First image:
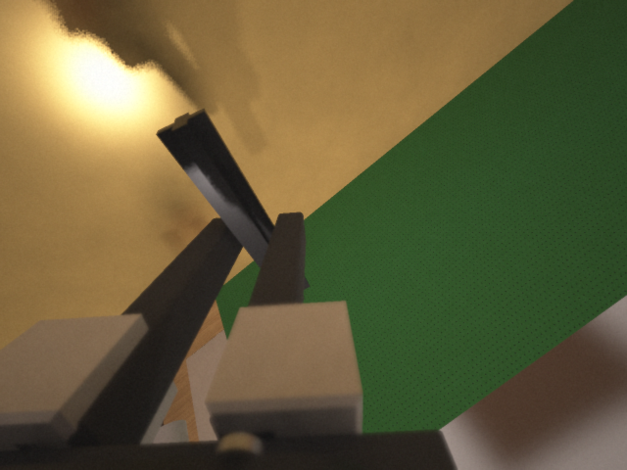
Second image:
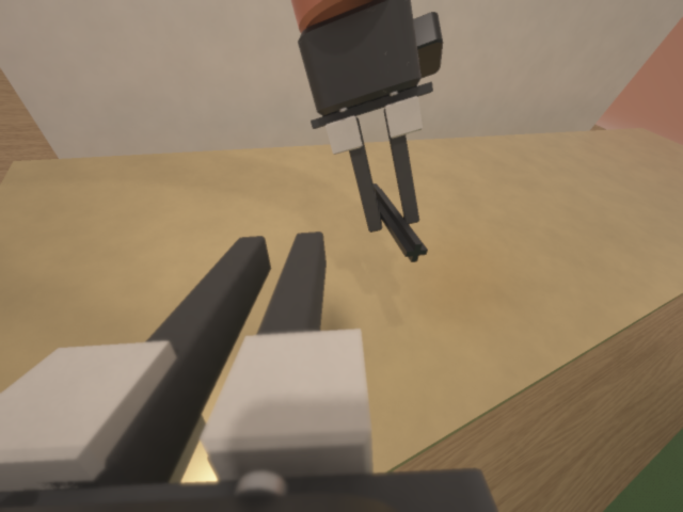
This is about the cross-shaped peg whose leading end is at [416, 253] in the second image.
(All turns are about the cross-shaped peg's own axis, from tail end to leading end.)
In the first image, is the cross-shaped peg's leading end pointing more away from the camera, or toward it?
Away

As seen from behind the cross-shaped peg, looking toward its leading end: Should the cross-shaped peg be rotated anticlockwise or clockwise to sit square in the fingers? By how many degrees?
Clockwise, 20 deg
